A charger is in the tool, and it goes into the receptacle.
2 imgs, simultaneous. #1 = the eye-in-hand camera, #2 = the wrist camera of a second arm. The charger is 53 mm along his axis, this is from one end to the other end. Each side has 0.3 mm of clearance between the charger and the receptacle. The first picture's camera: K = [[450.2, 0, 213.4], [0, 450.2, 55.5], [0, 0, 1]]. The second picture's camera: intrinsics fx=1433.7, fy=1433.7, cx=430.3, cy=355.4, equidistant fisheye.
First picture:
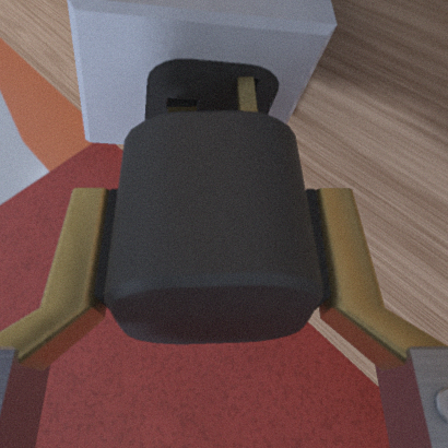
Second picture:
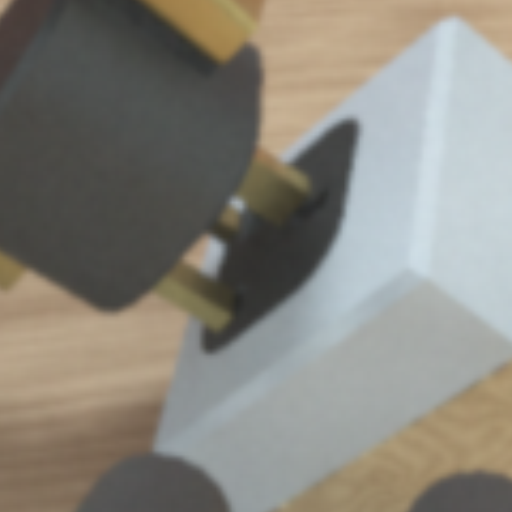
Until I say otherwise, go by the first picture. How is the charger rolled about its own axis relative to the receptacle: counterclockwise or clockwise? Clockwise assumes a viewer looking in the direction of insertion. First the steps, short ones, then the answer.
Across its tip, its midline runs from (168, 110) to (250, 108)
Matched to the receptacle, that would run from (168, 106) to (249, 112)
So it's rolled about 8° counterclockwise
=> counterclockwise
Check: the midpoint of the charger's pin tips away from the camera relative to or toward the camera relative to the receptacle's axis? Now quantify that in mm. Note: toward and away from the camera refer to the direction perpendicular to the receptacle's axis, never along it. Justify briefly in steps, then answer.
The first picture: tip at (209, 109), receptacle at (208, 106)
The second picture: tip at (266, 233), receptacle at (279, 232)
Let g be the gap along the axis, d the offset away from the first picture's camera, and s the offset to the right in the first picture
s ≈ 0.2 mm
In the first picture it looks 0.7 mm out along the axis: 0.83 g + 0.56 d = 0.7
In the second picture it looks 1.3 mm across the axis (down is positive): -0.51 d + 0.86 s = 1.3
Solving: g = 2.3 mm, d = -2.2 mm
=> toward, 2.2 mm
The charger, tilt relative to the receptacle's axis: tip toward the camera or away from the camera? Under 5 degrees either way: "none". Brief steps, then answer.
Tip at (209, 109)
50 mm back along its center line: (214, 305)
If it were straight, that would be at (208, 308)
The difference has a component of 2.9 px toward the camera
At about 1.11 px/mm, that's 2.9 / 1.11 = 2.6 mm
Its rear end leans asin(2.6 / 50) = 3° that way, so its tip points away from the camera
=> none
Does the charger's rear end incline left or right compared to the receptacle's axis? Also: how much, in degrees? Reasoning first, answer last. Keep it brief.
Tip at (209, 109)
50 mm back along its center line: (214, 305)
If it were straight, that would be at (208, 308)
The difference has a component of 5.7 px right
At about 4.82 px/mm, that's 5.7 / 4.82 = 1.2 mm
Its rear end leans asin(1.2 / 50) = 1° that way, so its tip points left
=> right, 1 degree
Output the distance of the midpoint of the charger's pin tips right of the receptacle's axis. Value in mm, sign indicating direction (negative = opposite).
0.2
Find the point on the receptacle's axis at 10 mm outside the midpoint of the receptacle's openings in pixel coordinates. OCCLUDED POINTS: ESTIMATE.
(208, 136)
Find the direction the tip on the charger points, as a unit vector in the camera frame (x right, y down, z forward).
[-0.03, -0.72, 0.69]
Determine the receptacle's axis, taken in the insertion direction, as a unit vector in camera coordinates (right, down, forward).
[0.00, -0.76, 0.65]
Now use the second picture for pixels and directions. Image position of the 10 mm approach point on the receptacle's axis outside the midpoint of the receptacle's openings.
(232, 198)
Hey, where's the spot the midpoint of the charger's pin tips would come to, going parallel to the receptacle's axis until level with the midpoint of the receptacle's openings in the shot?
(277, 241)
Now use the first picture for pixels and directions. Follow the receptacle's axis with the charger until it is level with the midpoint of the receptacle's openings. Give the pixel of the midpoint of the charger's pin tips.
(209, 102)
